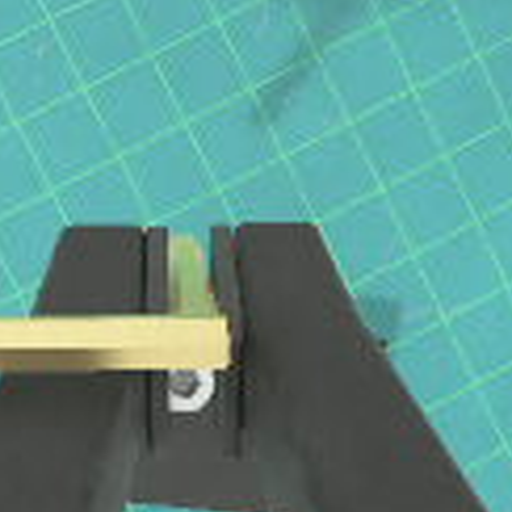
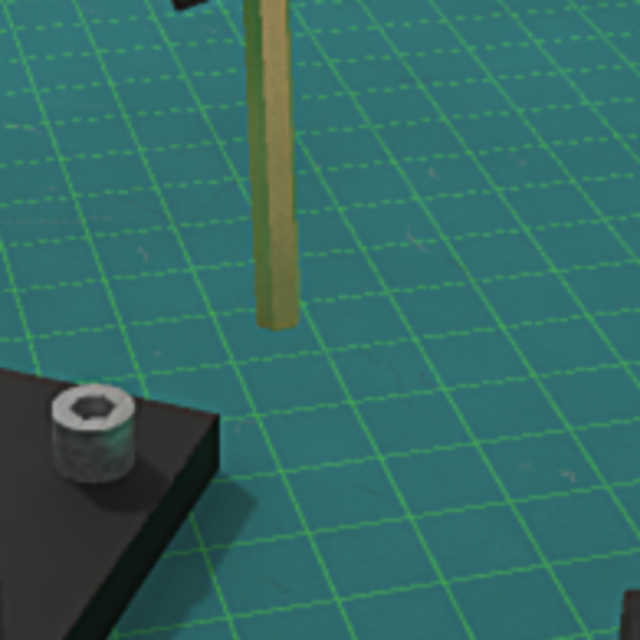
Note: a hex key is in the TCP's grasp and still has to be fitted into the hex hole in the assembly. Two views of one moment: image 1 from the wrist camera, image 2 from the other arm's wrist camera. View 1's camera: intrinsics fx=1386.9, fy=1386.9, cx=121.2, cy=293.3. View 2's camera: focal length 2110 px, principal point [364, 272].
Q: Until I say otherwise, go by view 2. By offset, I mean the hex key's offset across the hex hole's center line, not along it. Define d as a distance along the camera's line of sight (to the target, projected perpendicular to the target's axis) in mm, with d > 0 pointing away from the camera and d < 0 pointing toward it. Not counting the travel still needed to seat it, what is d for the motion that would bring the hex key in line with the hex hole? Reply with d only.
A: 3
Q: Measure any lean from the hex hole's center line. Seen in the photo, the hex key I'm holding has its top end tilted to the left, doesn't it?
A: Yes
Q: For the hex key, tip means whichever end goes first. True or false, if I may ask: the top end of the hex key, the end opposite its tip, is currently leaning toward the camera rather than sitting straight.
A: False
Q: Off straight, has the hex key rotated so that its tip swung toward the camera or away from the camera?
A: Toward the camera
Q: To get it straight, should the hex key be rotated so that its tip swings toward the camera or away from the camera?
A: Away from the camera
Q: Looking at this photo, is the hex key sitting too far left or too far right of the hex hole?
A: It's sitting too far right.
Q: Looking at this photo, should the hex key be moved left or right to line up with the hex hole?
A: It should be moved left.
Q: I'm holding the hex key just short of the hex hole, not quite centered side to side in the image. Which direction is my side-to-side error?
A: Rightward.
